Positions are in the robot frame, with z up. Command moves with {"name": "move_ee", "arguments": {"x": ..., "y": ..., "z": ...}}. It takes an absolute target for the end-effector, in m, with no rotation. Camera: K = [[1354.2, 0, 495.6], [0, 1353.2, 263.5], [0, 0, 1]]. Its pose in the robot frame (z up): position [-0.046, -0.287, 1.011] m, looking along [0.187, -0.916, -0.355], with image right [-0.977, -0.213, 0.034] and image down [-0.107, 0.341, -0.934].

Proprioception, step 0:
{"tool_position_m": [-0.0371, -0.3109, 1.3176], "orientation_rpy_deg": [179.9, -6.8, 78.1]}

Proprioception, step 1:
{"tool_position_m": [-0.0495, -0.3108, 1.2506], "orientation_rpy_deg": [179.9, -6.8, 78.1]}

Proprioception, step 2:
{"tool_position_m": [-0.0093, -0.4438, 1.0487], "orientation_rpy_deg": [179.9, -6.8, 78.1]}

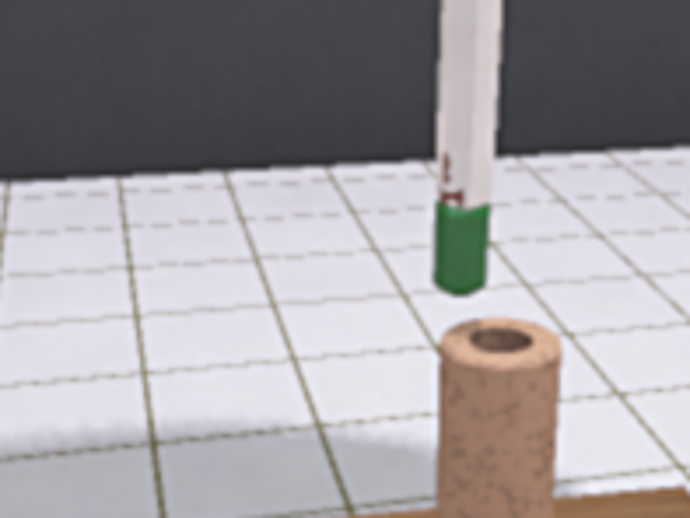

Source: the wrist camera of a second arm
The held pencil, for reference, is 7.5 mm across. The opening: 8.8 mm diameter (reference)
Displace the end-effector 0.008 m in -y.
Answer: {"name": "move_ee", "arguments": {"x": -0.0093, "y": -0.4518, "z": 1.0487}}
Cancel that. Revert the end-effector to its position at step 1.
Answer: {"name": "move_ee", "arguments": {"x": -0.0495, "y": -0.3108, "z": 1.2506}}
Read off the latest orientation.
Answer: [179.9, -6.8, 78.1]
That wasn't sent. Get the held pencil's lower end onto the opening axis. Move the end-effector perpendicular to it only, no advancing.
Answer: {"name": "move_ee", "arguments": {"x": -0.0157, "y": -0.4415, "z": 1.0487}}
